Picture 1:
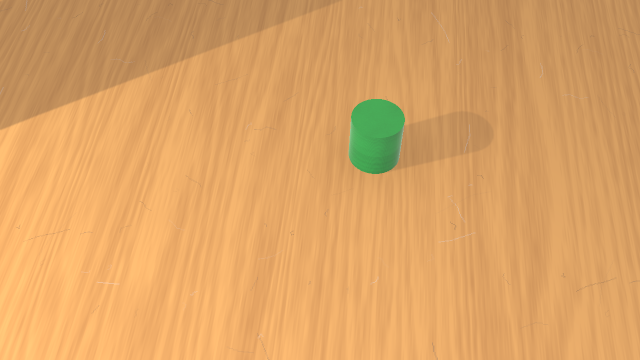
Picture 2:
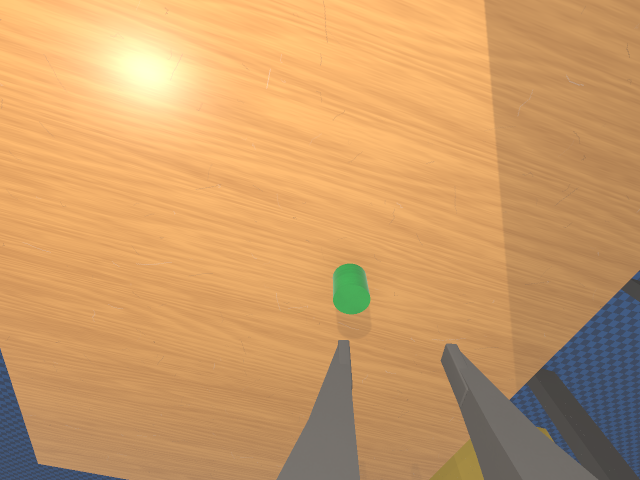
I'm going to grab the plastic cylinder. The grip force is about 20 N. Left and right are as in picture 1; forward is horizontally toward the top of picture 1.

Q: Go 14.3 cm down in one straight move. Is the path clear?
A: Yes
